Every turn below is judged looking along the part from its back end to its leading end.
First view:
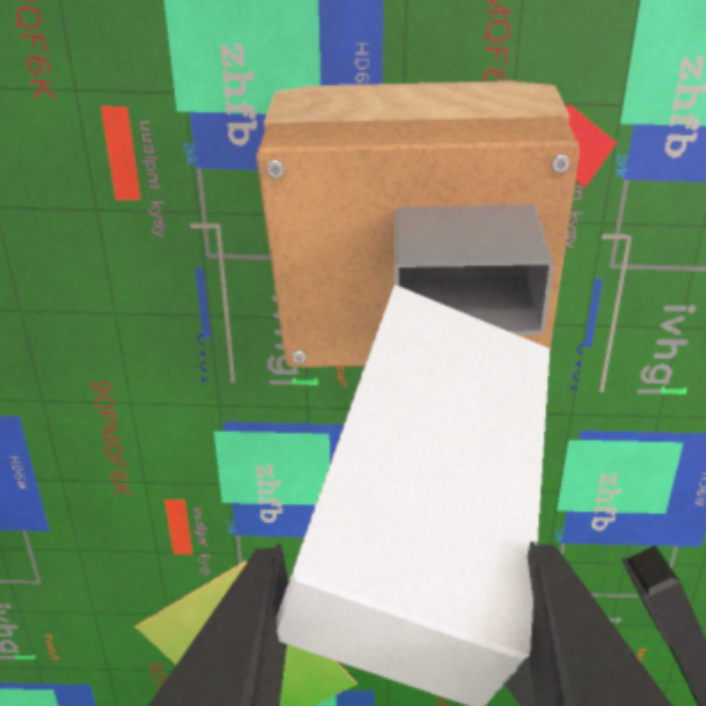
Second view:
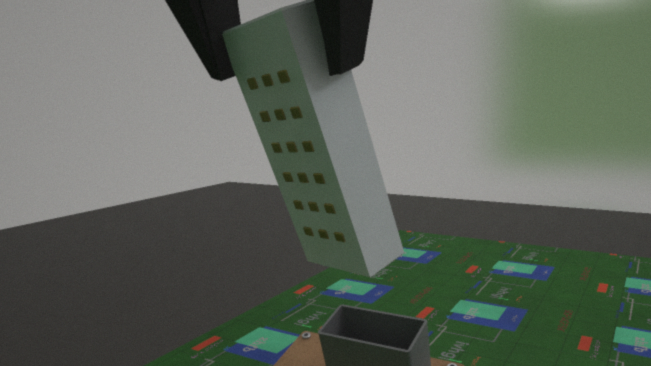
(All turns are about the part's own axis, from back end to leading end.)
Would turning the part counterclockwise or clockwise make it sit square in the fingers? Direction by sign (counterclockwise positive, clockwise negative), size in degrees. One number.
20
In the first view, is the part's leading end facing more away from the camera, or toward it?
Away
